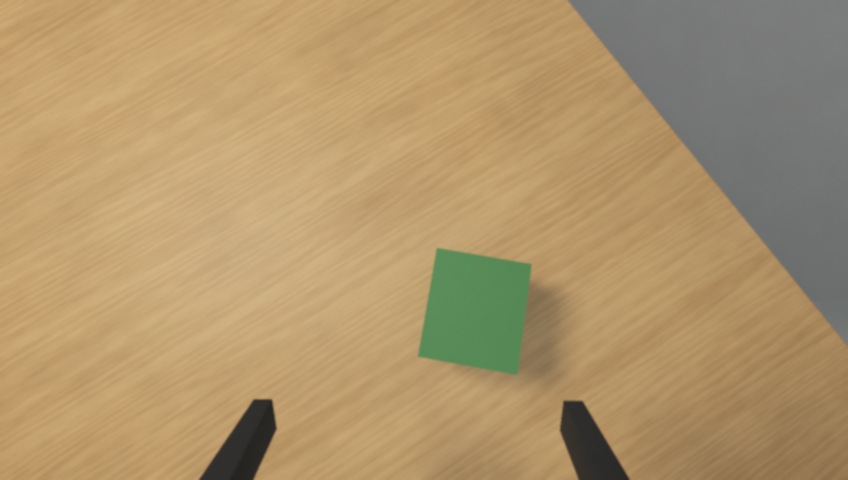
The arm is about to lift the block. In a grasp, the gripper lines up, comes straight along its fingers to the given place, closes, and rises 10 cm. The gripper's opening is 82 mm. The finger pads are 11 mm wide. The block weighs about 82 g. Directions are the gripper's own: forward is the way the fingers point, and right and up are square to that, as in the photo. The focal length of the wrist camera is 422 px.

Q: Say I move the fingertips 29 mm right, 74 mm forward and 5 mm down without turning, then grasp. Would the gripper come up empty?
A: No.
